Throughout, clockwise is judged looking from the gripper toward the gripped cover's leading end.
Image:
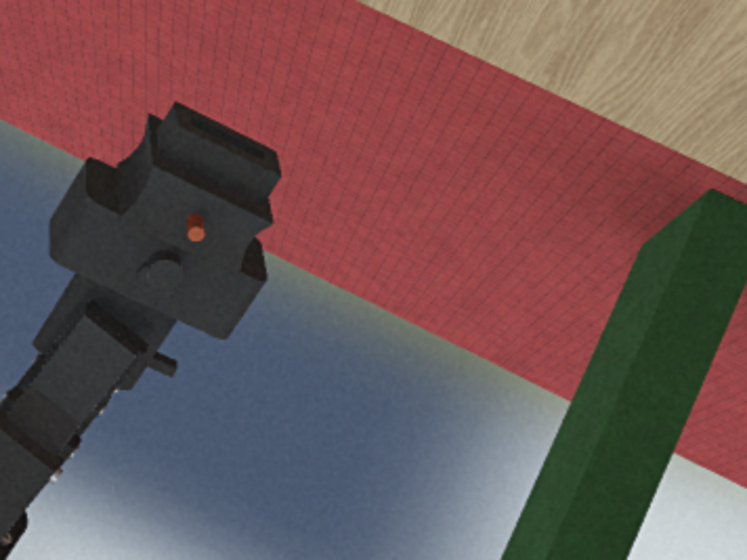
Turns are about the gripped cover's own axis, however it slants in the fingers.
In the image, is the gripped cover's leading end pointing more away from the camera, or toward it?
toward

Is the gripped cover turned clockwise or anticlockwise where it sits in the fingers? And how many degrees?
clockwise, 19 degrees
